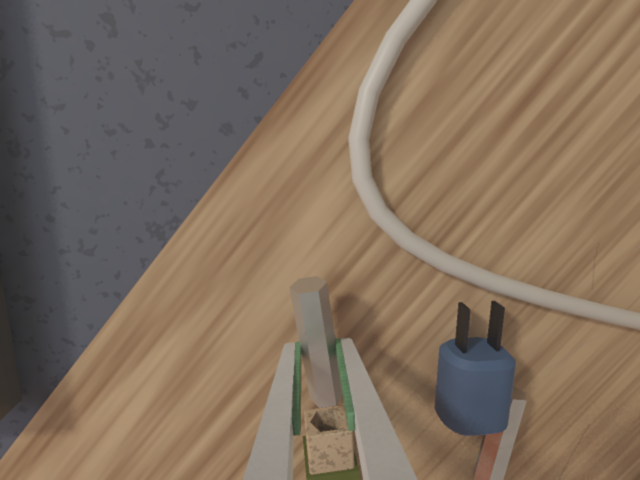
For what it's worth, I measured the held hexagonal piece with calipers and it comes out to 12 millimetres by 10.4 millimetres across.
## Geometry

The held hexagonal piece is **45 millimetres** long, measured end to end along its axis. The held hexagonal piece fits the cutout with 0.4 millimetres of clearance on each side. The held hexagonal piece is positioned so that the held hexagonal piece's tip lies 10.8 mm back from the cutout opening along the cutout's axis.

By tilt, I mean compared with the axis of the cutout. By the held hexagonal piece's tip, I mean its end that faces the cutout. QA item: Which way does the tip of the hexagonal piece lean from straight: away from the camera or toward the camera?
The tip leans 7° away from the camera.

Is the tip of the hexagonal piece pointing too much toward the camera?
No

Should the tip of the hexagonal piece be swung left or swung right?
It should be swung left.

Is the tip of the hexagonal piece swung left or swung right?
It's swung right.

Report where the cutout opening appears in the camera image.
(327, 419)

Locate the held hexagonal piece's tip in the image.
(326, 395)

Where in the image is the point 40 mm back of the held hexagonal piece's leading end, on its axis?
(310, 297)

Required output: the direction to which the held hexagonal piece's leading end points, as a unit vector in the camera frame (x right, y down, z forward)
[0.14, 0.93, 0.35]

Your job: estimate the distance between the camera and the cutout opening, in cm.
15.4 cm

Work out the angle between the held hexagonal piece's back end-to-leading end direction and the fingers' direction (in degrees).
83°

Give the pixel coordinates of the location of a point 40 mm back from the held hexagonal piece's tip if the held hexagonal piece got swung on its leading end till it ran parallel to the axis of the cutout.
(319, 290)
